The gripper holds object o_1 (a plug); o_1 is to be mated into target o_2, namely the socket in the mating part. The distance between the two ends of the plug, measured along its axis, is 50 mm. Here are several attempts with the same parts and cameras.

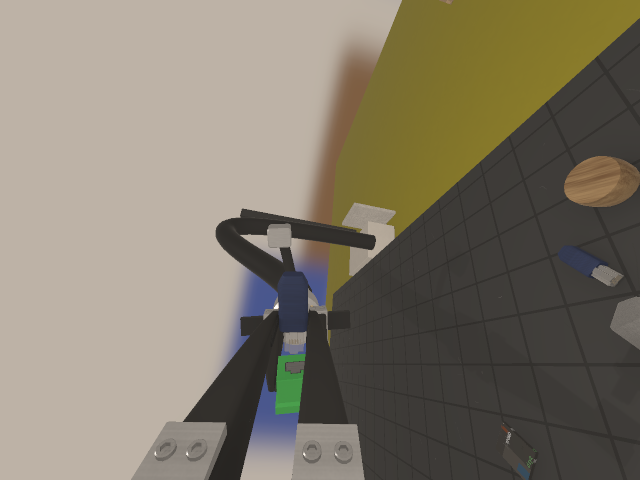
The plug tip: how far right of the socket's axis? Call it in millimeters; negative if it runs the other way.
-0.1
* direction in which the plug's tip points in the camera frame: [-0.01, 0.97, 0.25]

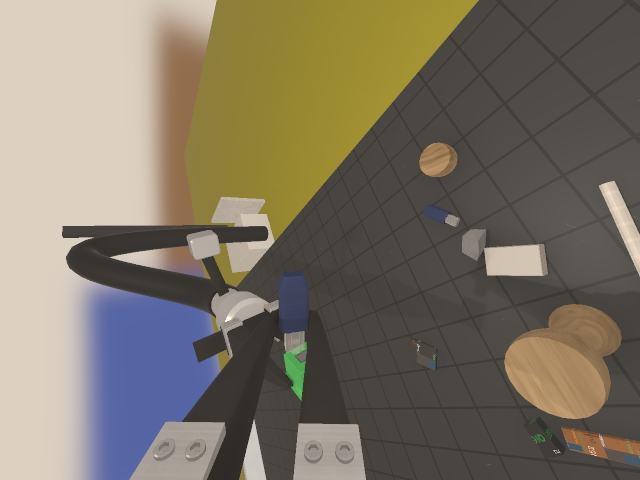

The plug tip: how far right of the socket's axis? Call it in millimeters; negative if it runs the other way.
-6.7
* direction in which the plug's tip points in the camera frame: [-0.01, 0.97, 0.25]

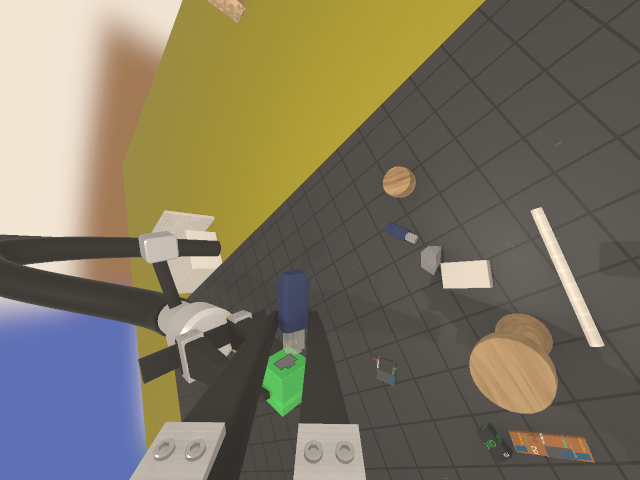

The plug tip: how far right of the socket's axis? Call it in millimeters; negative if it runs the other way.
5.2
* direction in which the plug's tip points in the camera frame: [-0.02, 0.98, 0.20]

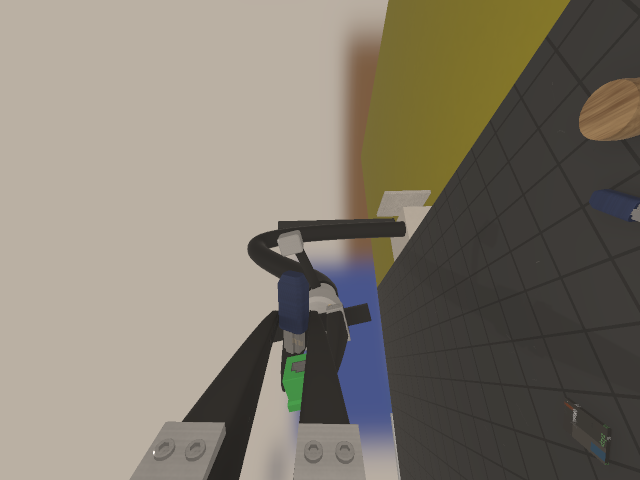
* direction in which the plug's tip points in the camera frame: [-0.01, 0.97, 0.25]

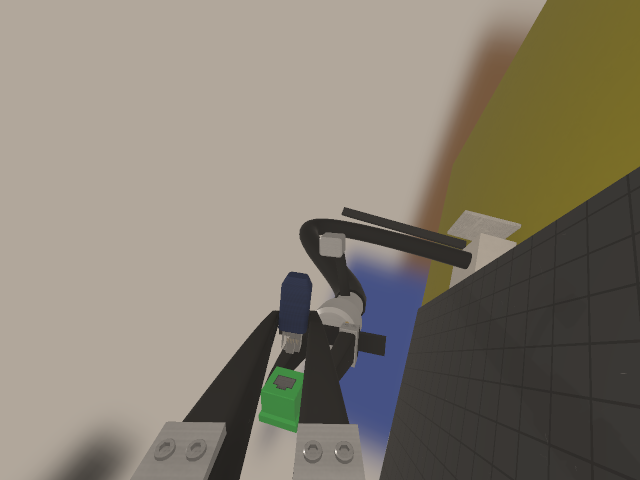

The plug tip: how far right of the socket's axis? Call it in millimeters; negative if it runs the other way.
4.6
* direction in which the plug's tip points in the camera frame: [-0.11, 0.95, 0.28]

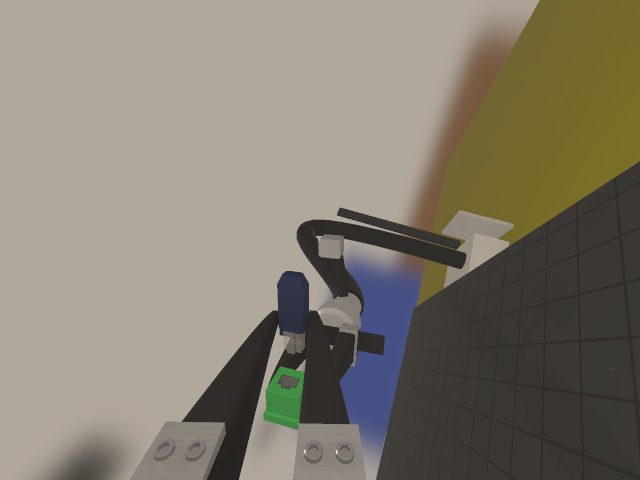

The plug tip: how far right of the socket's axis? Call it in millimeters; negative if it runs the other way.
4.1
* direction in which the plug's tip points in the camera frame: [-0.01, 0.97, 0.25]

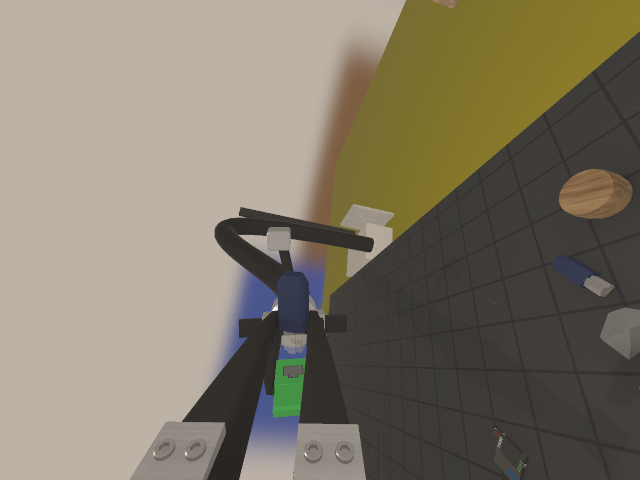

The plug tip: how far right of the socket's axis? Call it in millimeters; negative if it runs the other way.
1.2
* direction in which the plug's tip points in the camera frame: [-0.01, 0.97, 0.25]

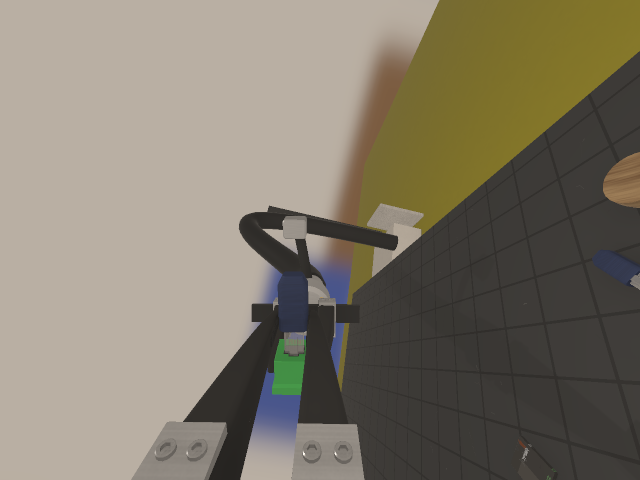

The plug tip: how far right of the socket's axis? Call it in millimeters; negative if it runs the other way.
0.0
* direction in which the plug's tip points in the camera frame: [-0.01, 0.97, 0.25]
